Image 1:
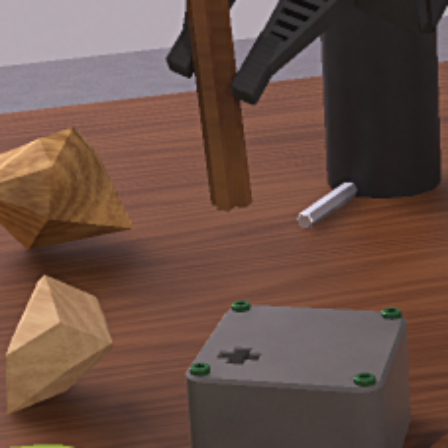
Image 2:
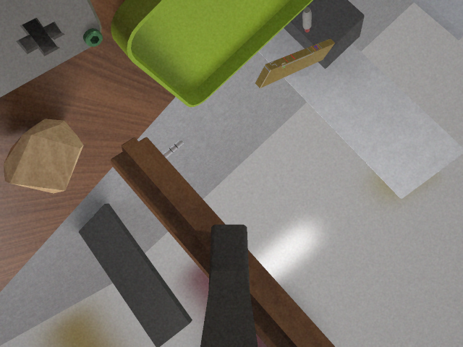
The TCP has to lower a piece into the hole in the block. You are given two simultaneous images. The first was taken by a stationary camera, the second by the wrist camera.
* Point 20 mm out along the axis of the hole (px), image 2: (72, 77)
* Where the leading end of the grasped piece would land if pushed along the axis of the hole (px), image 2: (40, 35)
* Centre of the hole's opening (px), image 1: (239, 355)
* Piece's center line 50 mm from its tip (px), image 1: (213, 58)

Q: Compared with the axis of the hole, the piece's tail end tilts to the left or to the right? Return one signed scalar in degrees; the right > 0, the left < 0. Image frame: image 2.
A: 4

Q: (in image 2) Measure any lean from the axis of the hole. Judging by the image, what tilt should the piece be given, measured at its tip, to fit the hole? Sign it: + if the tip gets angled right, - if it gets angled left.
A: 4°
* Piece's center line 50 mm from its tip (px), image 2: (240, 277)

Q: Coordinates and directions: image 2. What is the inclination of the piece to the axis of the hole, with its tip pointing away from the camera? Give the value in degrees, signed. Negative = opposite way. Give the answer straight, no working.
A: -2

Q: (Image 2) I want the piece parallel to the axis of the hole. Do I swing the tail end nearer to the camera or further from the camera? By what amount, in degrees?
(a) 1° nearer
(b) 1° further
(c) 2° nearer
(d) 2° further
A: c
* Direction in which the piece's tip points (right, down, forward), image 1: [0.14, 0.97, 0.22]

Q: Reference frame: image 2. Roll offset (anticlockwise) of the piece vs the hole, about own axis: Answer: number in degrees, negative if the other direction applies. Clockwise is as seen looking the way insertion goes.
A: -11

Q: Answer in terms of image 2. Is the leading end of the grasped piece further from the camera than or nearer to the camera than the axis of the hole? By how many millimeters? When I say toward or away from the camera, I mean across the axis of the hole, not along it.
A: Nearer, 0.7 mm

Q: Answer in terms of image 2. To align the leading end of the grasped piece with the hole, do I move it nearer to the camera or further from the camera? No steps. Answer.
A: Further
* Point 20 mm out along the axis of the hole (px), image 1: (235, 299)
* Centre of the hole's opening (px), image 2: (41, 37)

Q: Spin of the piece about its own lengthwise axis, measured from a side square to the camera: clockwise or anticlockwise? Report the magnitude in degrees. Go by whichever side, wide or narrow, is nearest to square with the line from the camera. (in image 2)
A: Clockwise, 14°
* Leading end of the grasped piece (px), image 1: (231, 204)
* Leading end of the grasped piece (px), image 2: (129, 150)
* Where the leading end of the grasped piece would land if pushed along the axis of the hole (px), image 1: (241, 355)

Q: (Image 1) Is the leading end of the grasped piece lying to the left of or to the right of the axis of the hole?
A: Right

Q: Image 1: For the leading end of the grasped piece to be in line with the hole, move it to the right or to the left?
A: Left
